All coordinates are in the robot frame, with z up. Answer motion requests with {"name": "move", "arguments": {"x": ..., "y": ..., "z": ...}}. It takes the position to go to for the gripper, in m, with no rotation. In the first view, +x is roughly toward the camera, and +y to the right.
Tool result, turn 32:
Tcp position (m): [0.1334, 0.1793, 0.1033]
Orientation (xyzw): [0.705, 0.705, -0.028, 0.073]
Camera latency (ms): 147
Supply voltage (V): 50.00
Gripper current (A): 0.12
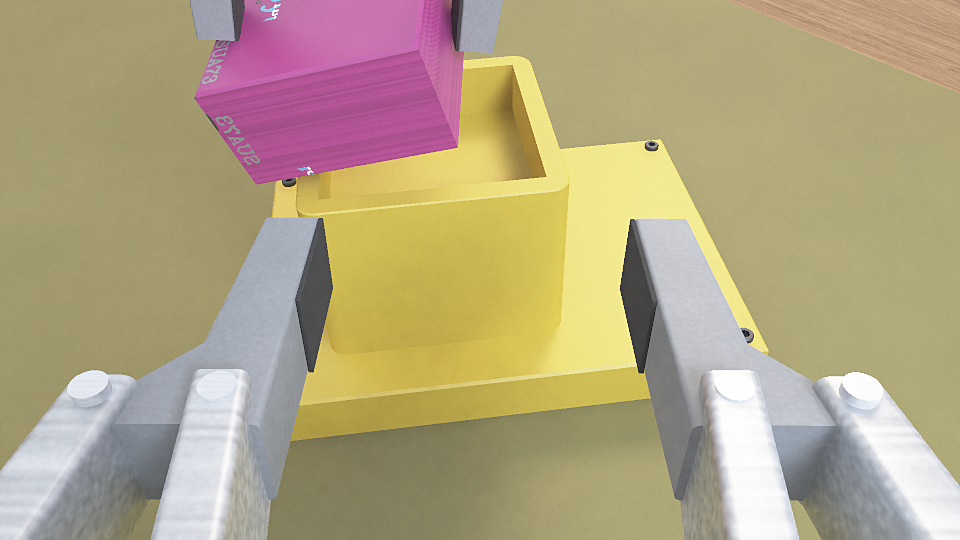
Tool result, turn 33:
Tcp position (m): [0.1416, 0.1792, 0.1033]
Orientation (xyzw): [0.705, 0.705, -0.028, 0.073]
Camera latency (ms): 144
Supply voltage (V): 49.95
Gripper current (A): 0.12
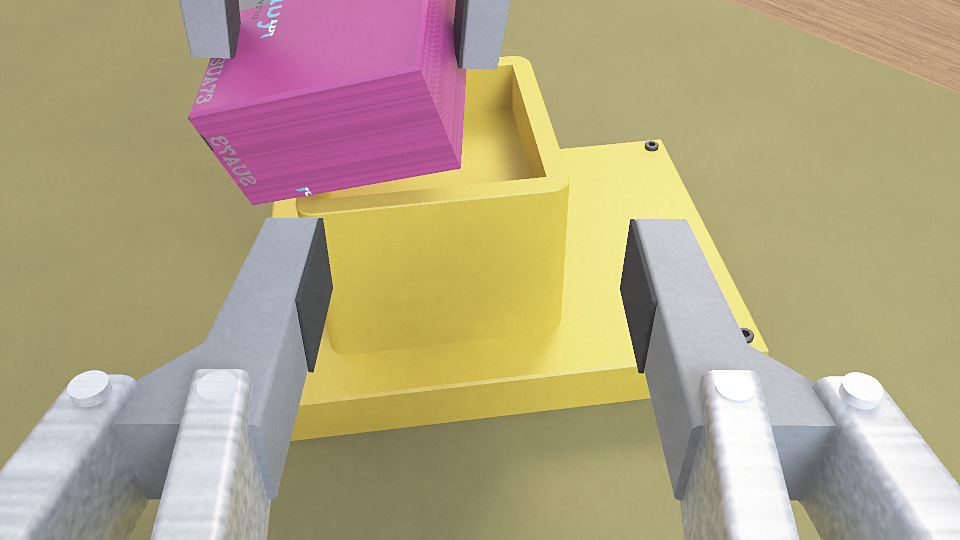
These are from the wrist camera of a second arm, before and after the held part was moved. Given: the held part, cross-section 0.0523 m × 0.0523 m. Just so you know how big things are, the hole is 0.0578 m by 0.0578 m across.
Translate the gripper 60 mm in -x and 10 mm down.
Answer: {"name": "move", "arguments": {"x": 0.0816, "y": 0.1792, "z": 0.0933}}
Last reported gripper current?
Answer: 0.12 A
